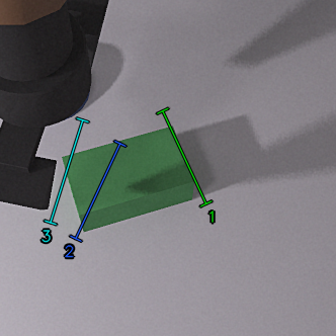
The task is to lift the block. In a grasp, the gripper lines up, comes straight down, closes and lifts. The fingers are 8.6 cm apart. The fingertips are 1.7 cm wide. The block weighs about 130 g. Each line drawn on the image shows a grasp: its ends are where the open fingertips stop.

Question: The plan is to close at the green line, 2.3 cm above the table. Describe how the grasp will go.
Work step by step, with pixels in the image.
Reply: Open fingertips: (162, 111) and (206, 203)
Way in: clear.
The fingers overlap it by 1.0 cm from their tips.
Width at the pads: 4.8 cm
Once gripped, the pads press on it head-on.
Weight: about 130 g
Center of mass: (128, 178), 4.2 cm horizontally from the middle of where it's gripped
The pads can hold that.
Answer: It's held firmly, and lifts cleanly.
